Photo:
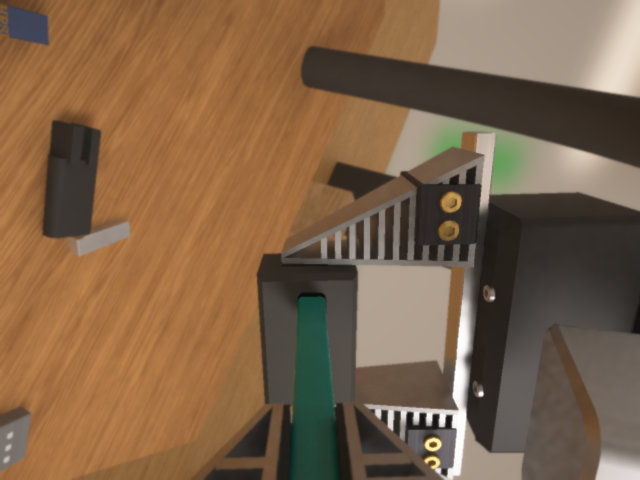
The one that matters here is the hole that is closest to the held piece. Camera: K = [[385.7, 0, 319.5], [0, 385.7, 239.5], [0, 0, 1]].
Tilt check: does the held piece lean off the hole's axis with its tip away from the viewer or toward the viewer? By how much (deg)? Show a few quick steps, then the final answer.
Tip at (311, 308)
50 mm back along its center line: (313, 446)
If it were straight, that would be at (313, 446)
The difference has a component of 0.0 px away from the viewer
At about 4.54 px/mm, that's 0.0 / 4.54 = 0.0 mm
Its back end leans asin(0.0 / 50) = 0° that way
So: 0°
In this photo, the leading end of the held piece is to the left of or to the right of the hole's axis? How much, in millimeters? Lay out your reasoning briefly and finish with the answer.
Tip at (311, 308), hole at (311, 305)
Gap along the axis ≈ 1.8 mm
Pushed straight in, it lands at (311, 305)
Its miss has a component of 0.0 px to the right
Scale that way ≈ 3.33 px/mm
Offset = 0.0 / 3.33 = 0.0 mm
So: 0.0 mm
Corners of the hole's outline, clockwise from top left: (297, 293), (325, 292), (325, 317), (298, 317)
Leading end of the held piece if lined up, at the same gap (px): (311, 308)
